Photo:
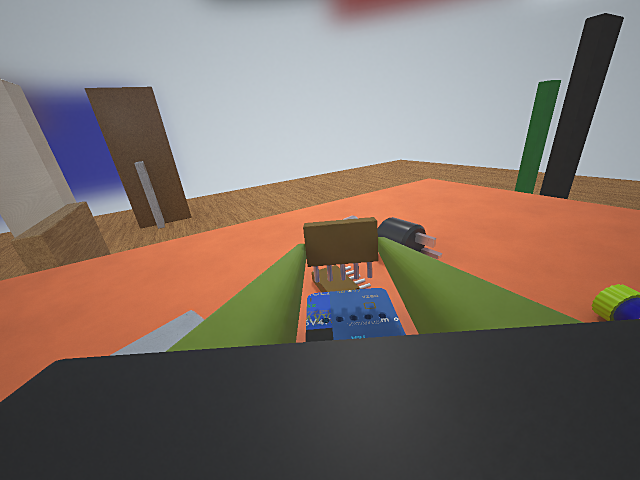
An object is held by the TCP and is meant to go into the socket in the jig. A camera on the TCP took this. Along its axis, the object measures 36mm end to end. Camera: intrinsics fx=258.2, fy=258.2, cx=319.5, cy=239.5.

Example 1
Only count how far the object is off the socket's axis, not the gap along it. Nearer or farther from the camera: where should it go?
nearer
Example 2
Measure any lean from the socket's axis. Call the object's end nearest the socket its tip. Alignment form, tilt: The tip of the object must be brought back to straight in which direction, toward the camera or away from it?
The tip must be brought back 6° away from the camera.
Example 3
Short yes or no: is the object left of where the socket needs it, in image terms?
Yes
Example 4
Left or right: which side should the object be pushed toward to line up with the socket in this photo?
right
